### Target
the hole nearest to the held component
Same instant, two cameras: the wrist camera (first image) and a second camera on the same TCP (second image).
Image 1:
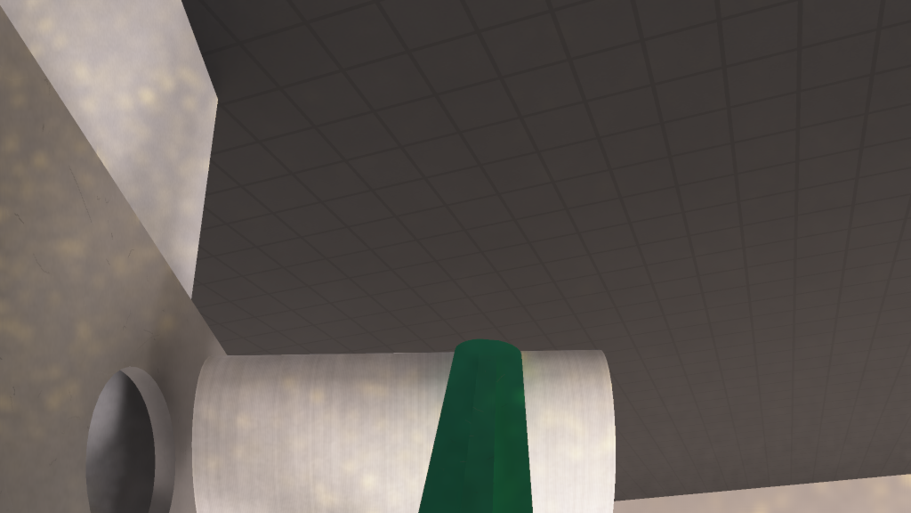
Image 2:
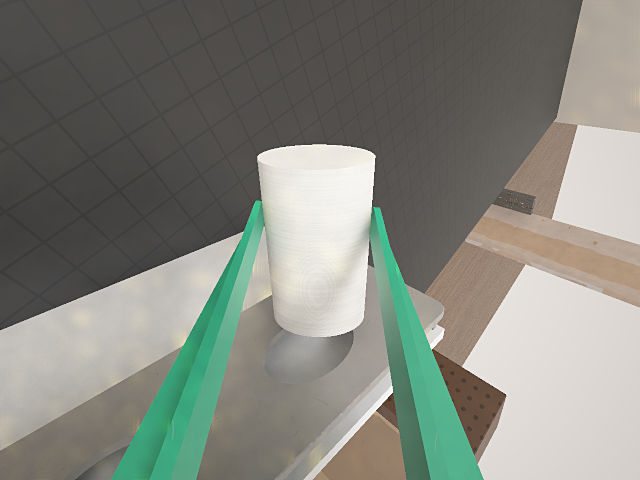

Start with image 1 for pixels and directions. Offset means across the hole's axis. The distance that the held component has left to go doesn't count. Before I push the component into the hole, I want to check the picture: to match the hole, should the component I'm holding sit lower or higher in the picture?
lower

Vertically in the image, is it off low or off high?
High

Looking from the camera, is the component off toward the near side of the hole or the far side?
Far side
